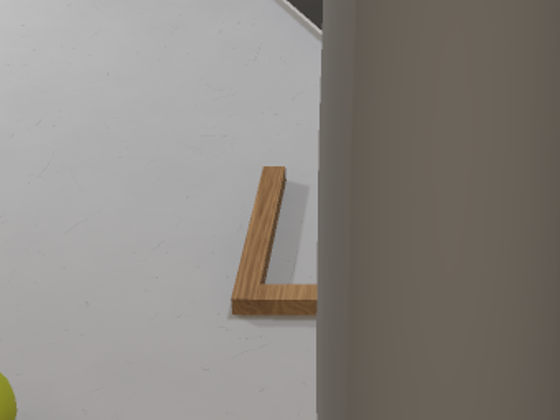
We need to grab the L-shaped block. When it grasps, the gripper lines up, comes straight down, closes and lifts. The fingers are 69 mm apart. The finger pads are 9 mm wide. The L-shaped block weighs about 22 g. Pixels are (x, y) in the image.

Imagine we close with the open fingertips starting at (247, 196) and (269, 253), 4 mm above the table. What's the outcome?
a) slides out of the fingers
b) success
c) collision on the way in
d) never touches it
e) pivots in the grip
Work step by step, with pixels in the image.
Way in: a finger hits the L-shaped block at (268, 244).
Answer: c
